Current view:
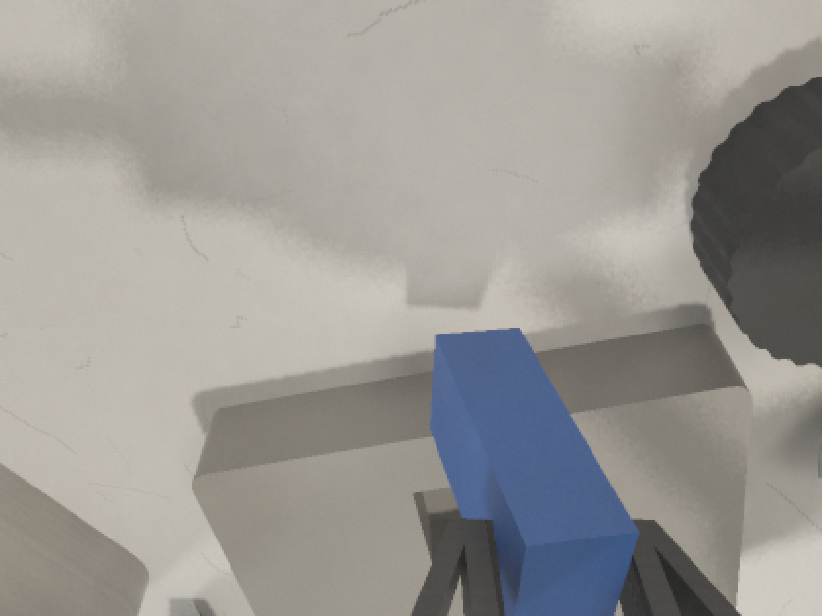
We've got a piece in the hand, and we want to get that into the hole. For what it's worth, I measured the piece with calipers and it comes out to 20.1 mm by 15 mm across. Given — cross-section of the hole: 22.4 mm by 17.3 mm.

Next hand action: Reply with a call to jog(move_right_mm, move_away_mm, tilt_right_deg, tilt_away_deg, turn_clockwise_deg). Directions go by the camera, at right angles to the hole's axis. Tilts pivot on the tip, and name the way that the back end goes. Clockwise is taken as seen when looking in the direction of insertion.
jog(-5.2, 43.4, -11, -2, -13)
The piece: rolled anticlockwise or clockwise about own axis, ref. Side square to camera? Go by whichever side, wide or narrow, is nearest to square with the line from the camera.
Clockwise
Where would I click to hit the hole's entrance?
[460, 524]
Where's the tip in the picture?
[472, 379]
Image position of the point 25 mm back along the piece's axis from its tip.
[513, 468]
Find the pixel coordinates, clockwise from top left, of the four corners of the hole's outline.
[412, 493], [492, 480], [506, 553], [431, 564]
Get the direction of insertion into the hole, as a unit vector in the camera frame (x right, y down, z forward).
[0.00, -0.64, 0.76]
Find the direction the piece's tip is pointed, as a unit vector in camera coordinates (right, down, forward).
[-0.19, -0.64, 0.74]
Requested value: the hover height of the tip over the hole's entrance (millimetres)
8.1
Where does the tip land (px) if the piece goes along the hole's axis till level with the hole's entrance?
[469, 355]
